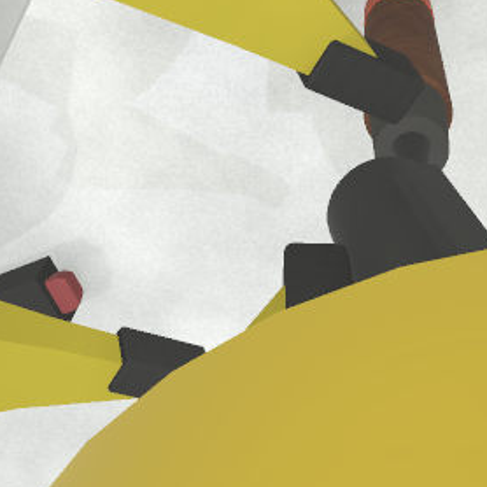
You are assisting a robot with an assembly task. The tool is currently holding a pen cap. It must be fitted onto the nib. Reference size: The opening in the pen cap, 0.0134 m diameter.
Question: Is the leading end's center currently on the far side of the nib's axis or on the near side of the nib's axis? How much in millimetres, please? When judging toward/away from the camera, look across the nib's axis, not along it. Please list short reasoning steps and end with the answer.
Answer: Leading end at (385,211), nib at (414,177)
Gap along the axis ≈ 18.0 mm
Pushed straight on, it lands at (383,157)
Its miss has a component of 22.9 px to the near side
Scale that way ≈ 6.25 px/mm
Offset = 22.9 / 6.25 = 3.7 mm
Answer: near side, 3.7 mm

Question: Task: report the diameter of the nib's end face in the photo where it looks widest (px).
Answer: 27 px

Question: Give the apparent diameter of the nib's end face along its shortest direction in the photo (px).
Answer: 24 px

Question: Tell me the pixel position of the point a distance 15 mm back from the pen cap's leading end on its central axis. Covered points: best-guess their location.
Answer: (413,262)

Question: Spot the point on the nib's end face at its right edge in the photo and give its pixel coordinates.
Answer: (427,177)

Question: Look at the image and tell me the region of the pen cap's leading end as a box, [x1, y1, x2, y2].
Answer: [326, 155, 444, 265]

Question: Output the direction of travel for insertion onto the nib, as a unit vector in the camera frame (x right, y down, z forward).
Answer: [0.12, -0.43, 0.89]

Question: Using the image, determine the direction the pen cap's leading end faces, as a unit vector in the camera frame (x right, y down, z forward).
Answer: [-0.07, -0.38, 0.92]

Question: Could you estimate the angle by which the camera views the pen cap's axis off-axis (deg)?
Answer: 26 degrees
